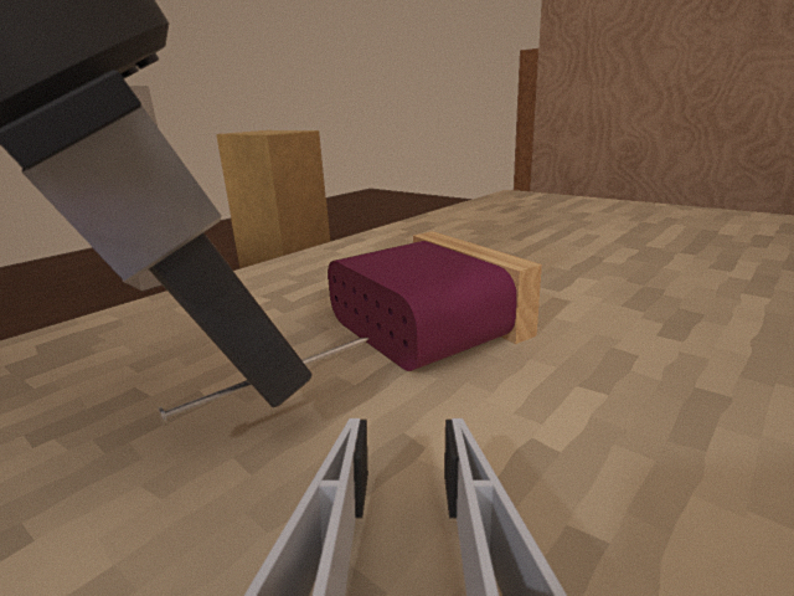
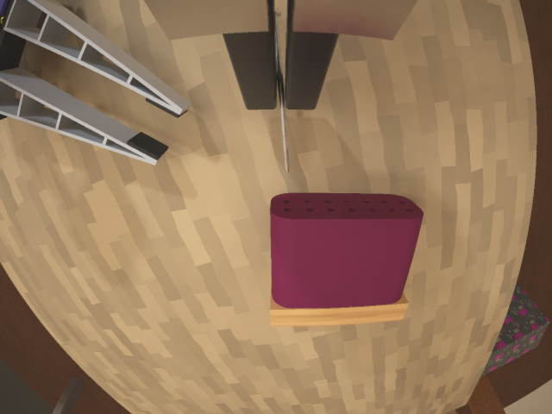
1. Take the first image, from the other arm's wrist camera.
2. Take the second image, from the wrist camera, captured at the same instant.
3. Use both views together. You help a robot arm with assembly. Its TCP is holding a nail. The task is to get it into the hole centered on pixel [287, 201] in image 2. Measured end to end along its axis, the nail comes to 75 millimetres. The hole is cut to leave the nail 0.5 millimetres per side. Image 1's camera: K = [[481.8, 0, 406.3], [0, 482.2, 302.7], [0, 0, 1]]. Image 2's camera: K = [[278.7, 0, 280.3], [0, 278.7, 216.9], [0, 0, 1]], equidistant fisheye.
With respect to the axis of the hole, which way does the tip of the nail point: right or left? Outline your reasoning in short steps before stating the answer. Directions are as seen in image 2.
Tip at (287, 174)
50 mm back along its center line: (279, 66)
If it were straight, that would be at (288, 66)
The difference has a component of 9.3 px left
At about 2.3 px/mm, that's 9.3 / 2.3 = 4.0 mm
Its rear end leans asin(4.0 / 50) = 5° that way, so its tip points right
=> Right
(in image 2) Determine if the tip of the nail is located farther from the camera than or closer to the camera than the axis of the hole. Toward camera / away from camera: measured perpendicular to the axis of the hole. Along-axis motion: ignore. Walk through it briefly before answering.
Image 2: tip at (287, 174), hole at (287, 201)
Image 1: tip at (368, 338), hole at (405, 343)
Let g be the gap along the axis, d the offset away from image 2's camera, and s the offset to the right in image 2
s ≈ 0.0 mm
In image 2 it looks 12.9 mm out along the axis: 0.93 g + 0.38 d = 12.9
In image 1 it looks -6.6 mm across the axis (down is positive): 0.84 d - 0.55 s = -6.6
Solving: g = 17.1 mm, d = -7.9 mm
=> Closer
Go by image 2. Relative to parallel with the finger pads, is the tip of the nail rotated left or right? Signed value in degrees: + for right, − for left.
5
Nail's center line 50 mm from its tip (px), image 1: (243, 385)
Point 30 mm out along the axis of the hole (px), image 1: (340, 366)
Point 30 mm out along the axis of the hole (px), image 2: (287, 144)
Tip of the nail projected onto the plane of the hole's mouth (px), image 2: (287, 207)
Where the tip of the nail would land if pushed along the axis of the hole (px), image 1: (405, 326)
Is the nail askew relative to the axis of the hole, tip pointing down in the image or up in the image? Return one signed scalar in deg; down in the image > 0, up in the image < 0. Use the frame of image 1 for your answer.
-2
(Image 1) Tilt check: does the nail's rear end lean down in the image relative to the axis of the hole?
Yes
